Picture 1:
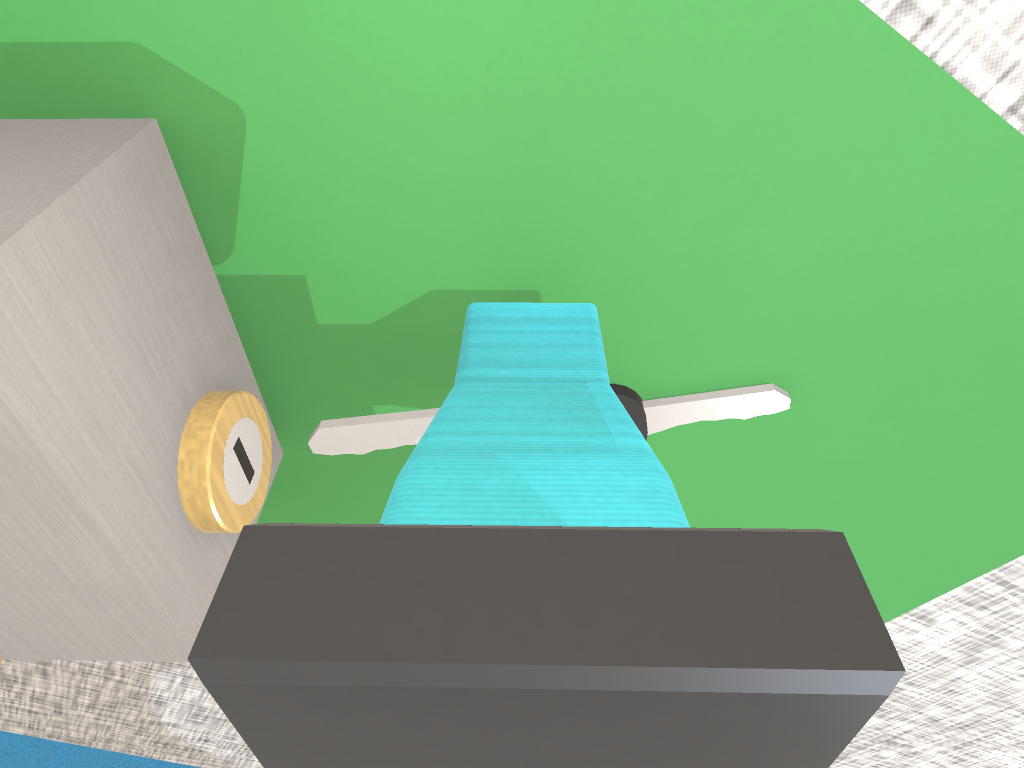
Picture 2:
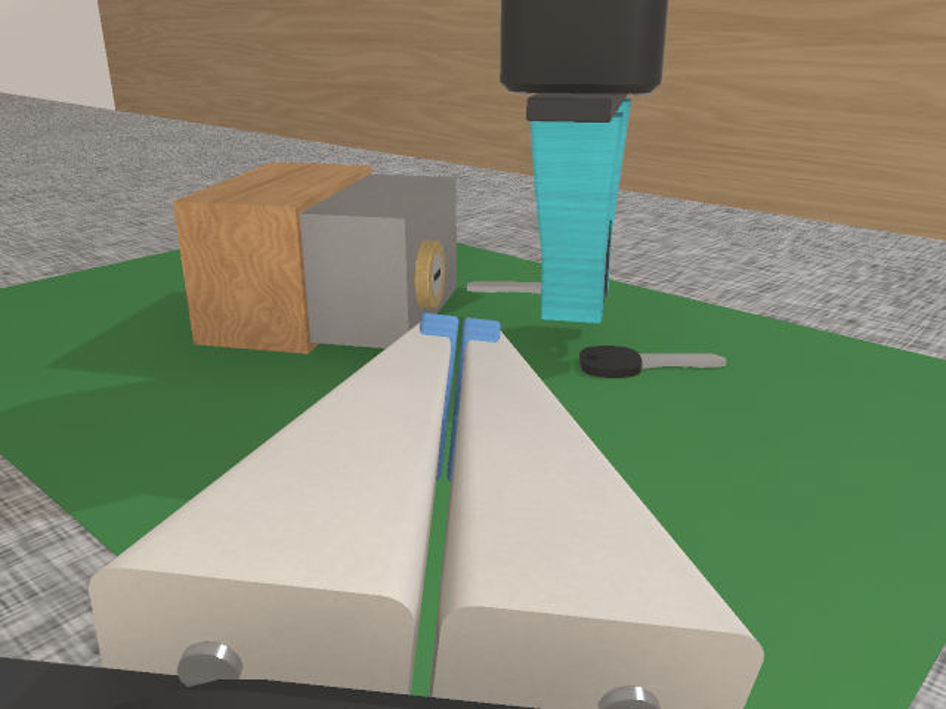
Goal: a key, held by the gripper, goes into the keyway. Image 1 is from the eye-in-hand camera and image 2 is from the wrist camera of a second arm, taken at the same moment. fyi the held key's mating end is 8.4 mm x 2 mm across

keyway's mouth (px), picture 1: (244, 460)
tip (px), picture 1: (312, 444)
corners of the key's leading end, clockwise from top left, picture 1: (310, 434), (316, 445), (313, 453), (307, 443)
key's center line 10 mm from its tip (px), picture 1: (368, 438)
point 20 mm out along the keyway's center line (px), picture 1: (363, 462)
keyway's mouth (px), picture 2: (437, 274)
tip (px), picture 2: (467, 287)
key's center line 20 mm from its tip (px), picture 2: (525, 288)
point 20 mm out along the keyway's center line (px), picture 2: (494, 278)
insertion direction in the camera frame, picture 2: [-0.98, -0.08, 0.20]
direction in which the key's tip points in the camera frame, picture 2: [-1.00, -0.02, 0.06]
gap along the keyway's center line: 10 mm
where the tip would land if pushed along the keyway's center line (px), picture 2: (437, 285)
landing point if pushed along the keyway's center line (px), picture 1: (251, 443)

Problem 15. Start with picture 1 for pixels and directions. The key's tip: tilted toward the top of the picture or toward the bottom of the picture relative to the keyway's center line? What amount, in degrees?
6° down

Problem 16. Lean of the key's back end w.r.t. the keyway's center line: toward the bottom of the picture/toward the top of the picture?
up

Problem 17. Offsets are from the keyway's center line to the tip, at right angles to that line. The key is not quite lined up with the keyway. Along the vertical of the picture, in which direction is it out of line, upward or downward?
Upward

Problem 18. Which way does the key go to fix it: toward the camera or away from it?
Toward the camera, 2 mm.

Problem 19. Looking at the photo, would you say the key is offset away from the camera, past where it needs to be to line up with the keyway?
Yes

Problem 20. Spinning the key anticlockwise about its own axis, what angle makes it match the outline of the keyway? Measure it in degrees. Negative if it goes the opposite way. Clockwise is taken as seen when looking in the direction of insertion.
2

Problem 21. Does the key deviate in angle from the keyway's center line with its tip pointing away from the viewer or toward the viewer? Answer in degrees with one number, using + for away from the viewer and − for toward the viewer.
6

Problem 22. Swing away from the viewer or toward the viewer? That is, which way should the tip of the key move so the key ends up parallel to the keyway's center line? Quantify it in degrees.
6° toward
